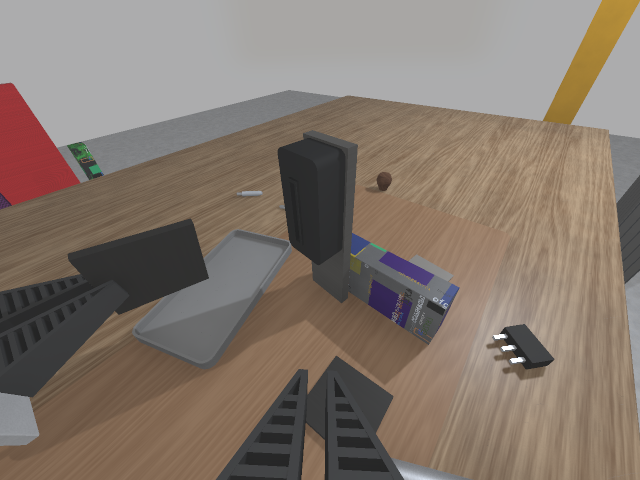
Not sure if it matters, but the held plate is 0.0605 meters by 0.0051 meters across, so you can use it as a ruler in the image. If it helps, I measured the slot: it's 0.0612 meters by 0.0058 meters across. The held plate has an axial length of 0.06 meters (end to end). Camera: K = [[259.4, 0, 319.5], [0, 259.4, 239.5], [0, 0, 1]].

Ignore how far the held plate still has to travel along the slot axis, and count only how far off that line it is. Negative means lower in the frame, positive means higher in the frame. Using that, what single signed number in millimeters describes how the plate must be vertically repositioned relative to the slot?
-7.2 mm
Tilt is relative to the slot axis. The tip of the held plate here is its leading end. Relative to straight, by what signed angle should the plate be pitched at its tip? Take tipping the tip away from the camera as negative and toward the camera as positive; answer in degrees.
-3°
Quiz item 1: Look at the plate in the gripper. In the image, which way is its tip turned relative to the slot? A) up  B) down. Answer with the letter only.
B
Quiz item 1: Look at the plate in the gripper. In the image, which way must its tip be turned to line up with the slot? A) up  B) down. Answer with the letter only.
A
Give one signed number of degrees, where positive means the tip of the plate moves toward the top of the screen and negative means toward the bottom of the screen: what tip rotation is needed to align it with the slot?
8
